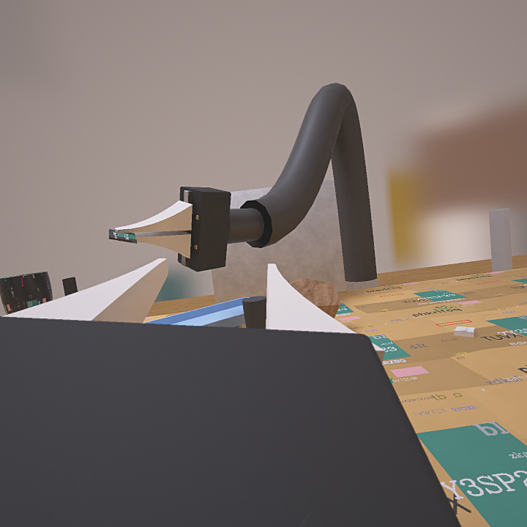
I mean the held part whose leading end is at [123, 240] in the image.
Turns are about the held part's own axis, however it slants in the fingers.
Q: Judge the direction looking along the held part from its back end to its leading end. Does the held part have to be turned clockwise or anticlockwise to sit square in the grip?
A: clockwise
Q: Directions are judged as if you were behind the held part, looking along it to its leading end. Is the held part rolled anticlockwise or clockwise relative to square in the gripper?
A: anticlockwise
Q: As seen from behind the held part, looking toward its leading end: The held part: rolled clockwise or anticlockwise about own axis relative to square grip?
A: anticlockwise
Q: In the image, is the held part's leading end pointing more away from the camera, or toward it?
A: toward
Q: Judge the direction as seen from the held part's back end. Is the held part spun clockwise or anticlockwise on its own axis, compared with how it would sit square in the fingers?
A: anticlockwise
